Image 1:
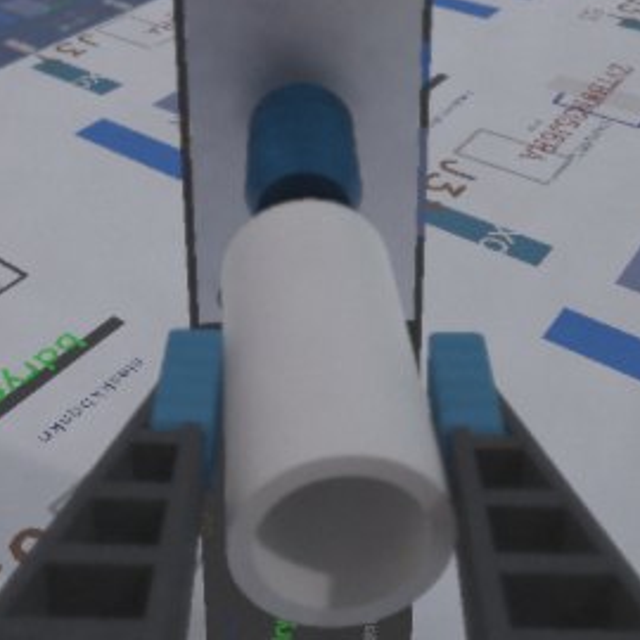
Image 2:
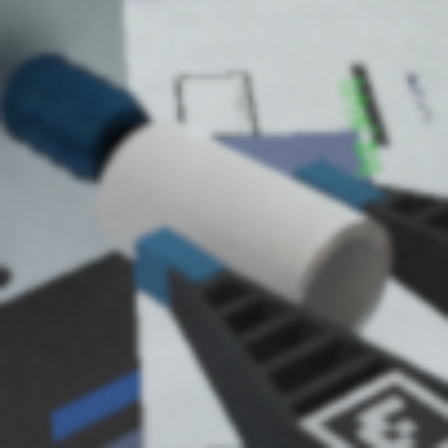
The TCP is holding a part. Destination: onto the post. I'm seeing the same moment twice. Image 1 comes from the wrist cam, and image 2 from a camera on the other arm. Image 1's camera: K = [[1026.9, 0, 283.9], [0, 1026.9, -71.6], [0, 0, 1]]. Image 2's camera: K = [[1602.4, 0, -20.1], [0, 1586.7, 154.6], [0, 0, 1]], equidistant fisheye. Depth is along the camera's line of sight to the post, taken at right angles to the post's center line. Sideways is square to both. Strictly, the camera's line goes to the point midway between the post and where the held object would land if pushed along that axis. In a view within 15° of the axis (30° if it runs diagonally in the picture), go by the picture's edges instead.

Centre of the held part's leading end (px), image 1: (305, 270)
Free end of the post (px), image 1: (304, 213)
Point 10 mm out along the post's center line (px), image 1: (306, 259)
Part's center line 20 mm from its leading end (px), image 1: (320, 383)
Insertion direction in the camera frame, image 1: [-0.01, -0.31, 0.95]
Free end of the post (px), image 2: (123, 146)
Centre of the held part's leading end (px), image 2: (148, 186)
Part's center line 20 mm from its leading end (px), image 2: (239, 236)
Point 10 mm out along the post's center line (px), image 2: (164, 169)
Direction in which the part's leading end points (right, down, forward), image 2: [-0.60, -0.36, 0.71]
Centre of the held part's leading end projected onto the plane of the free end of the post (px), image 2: (125, 172)
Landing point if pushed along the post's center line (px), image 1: (304, 243)
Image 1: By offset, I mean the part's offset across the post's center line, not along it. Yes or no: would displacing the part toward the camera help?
Yes
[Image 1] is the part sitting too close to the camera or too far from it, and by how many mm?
too far from the camera, 4.8 mm
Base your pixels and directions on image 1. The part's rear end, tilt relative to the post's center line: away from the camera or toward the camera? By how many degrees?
1.5° away
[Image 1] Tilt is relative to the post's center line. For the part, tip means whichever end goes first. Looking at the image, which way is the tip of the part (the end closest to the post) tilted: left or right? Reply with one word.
left
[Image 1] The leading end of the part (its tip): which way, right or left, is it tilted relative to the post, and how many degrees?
Left, 3.6°
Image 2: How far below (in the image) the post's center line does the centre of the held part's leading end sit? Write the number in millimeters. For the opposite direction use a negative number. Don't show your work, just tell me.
3.5
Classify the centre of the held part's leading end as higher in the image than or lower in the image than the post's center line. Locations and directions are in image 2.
Lower
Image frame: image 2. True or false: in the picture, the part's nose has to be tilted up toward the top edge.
True
